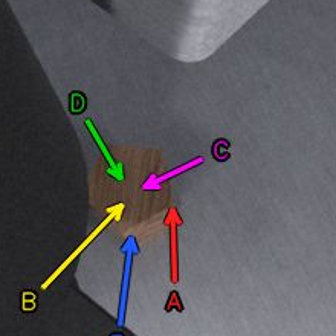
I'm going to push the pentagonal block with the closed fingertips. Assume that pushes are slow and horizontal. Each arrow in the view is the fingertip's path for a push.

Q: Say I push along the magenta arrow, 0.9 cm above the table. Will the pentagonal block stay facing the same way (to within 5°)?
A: No.

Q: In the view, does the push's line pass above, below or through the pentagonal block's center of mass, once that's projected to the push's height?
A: Above it

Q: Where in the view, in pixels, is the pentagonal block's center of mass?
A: [133, 197]

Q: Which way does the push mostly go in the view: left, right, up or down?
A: left

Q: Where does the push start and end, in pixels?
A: From [200, 159] to [145, 186]
